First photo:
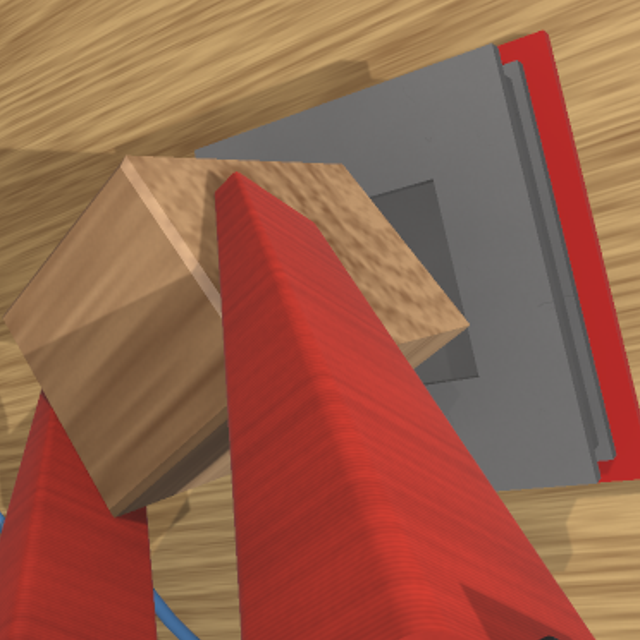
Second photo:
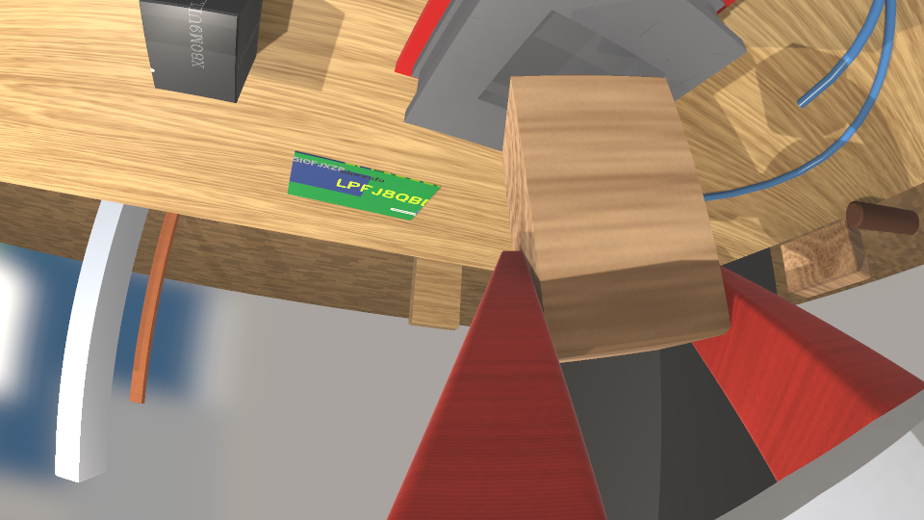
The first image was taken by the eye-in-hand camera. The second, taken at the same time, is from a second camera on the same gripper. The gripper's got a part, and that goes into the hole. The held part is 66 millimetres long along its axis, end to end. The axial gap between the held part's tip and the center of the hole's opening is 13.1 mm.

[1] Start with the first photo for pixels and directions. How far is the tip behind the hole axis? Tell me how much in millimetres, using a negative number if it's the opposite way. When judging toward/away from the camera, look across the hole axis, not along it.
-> 0.2
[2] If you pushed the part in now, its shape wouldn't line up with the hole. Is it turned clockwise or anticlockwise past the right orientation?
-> It's turned anticlockwise past it.
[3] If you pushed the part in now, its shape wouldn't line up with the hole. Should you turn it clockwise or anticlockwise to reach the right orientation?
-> Turn it clockwise.
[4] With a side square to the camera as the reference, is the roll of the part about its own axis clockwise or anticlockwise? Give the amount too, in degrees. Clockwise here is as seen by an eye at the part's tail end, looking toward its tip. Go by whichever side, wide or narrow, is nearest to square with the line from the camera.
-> Anticlockwise, 28°
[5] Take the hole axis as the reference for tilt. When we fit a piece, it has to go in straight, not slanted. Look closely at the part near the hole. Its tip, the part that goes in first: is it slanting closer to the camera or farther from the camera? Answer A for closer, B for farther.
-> A
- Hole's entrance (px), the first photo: [359, 298]
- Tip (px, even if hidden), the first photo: [335, 304]
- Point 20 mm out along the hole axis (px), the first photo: [323, 304]
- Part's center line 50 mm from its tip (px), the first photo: [180, 331]
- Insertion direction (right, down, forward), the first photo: [0.58, -0.07, 0.81]
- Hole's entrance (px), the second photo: [570, 84]
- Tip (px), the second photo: [575, 116]
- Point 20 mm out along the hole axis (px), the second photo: [575, 136]
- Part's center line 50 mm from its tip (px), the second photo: [608, 289]
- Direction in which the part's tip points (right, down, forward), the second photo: [-0.08, -0.96, 0.26]
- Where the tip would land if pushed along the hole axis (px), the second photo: [571, 83]
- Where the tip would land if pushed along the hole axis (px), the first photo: [359, 300]
